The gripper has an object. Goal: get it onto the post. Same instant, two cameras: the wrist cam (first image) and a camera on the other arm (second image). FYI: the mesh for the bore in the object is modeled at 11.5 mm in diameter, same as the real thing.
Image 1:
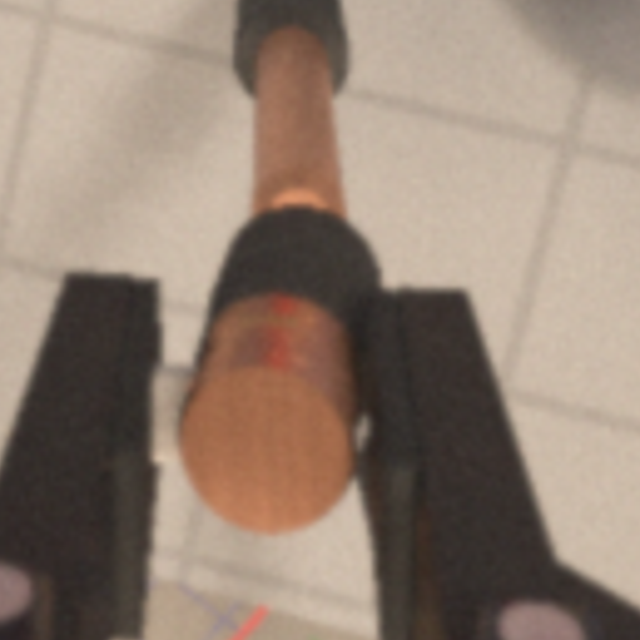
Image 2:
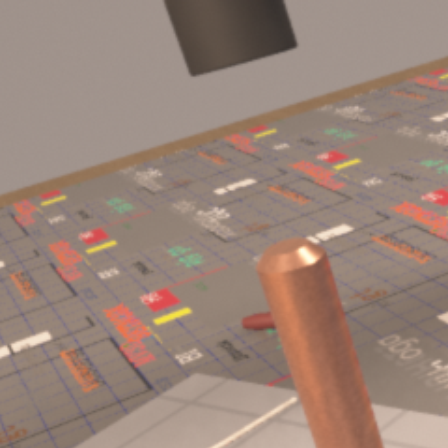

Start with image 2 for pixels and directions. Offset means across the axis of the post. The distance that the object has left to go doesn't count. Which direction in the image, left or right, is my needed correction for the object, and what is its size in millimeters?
Left, 2 mm
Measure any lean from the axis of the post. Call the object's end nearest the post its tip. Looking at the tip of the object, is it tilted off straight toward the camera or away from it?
Toward
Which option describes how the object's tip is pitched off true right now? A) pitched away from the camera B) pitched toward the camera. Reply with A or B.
B
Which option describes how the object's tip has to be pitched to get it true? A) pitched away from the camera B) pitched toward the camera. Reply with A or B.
A
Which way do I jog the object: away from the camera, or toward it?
toward
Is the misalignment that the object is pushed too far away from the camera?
Yes
